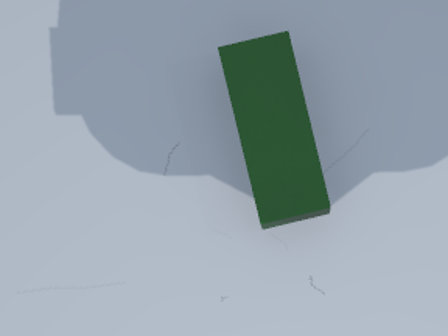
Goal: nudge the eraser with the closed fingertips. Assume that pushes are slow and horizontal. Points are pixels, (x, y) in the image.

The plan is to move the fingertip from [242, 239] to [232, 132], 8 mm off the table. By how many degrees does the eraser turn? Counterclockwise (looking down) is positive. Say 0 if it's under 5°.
0
